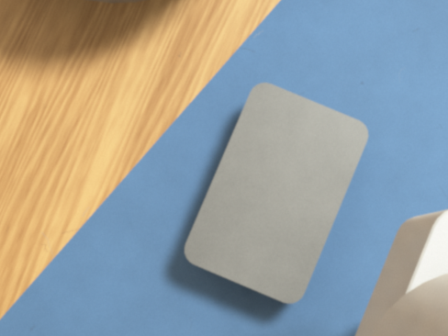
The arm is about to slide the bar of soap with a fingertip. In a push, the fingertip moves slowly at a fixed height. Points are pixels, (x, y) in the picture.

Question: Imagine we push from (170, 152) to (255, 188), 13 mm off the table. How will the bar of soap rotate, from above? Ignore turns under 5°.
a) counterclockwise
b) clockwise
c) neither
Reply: c

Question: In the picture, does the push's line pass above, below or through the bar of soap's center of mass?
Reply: Through it

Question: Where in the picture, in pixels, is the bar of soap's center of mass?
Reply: (276, 193)

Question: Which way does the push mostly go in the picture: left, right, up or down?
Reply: right
